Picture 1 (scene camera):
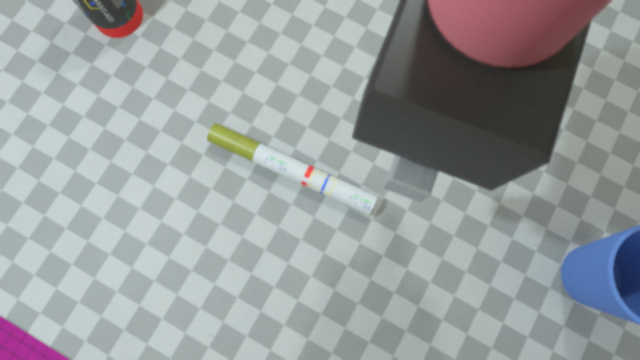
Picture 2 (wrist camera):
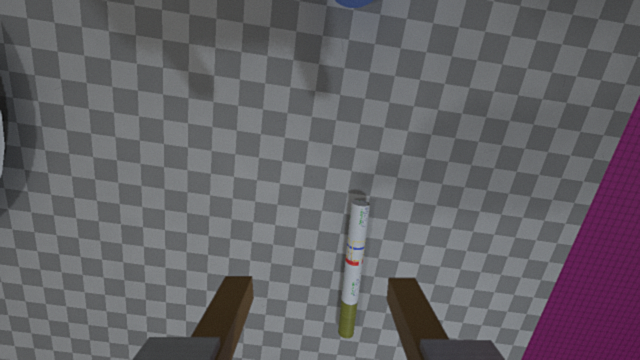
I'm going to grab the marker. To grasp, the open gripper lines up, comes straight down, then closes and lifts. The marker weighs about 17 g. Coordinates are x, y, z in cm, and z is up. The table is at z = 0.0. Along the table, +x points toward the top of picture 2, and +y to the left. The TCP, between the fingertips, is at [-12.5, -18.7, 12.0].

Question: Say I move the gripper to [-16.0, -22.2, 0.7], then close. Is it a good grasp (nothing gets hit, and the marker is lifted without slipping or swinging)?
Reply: Yes
